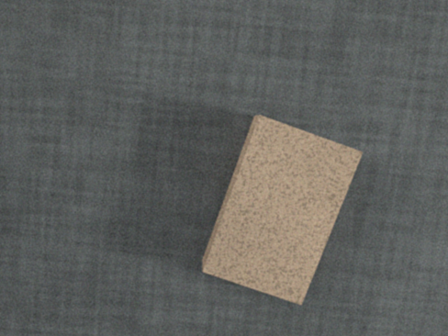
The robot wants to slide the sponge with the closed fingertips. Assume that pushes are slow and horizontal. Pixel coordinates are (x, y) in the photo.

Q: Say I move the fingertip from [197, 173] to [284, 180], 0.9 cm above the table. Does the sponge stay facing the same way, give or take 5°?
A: No.
